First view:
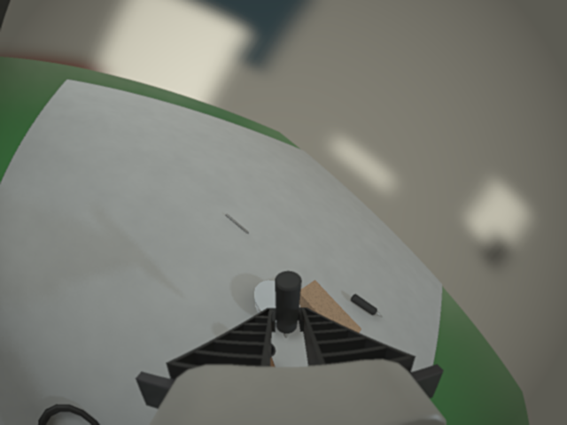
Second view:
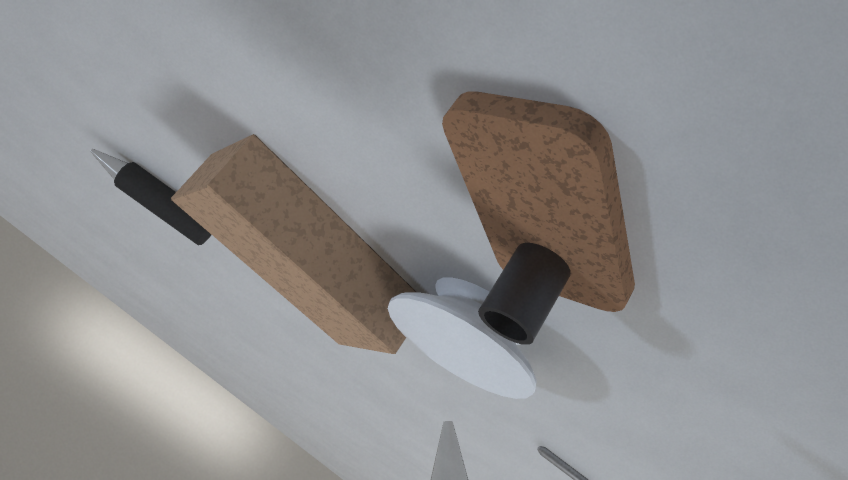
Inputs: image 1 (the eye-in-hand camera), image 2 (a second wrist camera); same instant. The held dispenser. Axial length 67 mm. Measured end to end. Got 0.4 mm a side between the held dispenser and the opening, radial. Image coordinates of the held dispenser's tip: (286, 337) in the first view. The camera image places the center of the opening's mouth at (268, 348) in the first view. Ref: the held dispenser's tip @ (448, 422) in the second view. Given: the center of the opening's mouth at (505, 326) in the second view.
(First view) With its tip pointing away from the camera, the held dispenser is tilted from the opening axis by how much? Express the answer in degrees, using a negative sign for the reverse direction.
25
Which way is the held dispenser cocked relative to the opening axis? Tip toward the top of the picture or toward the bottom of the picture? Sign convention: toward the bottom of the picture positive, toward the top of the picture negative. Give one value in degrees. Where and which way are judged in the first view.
20
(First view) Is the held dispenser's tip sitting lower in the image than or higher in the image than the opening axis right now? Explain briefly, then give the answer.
Tip at (286, 337), opening at (268, 348)
Gap along the axis ≈ 26.9 mm
Pushed straight in, it lands at (267, 350)
Its miss has a component of 1.1 px toward the bottom of the picture
Scale that way ≈ 1.2 px/mm
Offset = 1.1 / 1.2 = 0.9 mm
Answer: lower
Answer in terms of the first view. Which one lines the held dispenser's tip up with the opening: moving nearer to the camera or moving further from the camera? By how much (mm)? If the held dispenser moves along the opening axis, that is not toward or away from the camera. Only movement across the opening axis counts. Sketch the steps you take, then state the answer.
The first view: tip at (286, 337), opening at (268, 348)
The second view: tip at (448, 422), opening at (505, 326)
Let g be the gap along the axis, d the offset away from the first view's camera, and s the offset downward in the first view
s ≈ 0.9 mm
In the first view it looks 15.9 mm out along the axis: 0.62 g + 0.78 d = 15.9
In the second view it looks 24.6 mm out along the axis: 0.93 g + 0.28 d - 0.22 s = 24.6
Solving: g = 27.0 mm, d = -1.1 mm
Answer: further, 1.1 mm
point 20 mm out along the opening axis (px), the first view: (281, 339)
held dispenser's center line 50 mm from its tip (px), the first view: (287, 298)
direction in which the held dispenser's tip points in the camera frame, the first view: [0.01, 0.85, 0.52]
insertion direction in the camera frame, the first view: [-0.52, 0.75, 0.41]
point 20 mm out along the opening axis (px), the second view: (463, 397)
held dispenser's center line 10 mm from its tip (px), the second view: (449, 468)
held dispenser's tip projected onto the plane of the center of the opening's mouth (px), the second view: (506, 324)
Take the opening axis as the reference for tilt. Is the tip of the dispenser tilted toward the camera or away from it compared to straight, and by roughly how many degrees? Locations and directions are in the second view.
Away from the camera, 7°
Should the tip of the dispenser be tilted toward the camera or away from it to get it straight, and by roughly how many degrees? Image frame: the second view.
Toward the camera, 7°
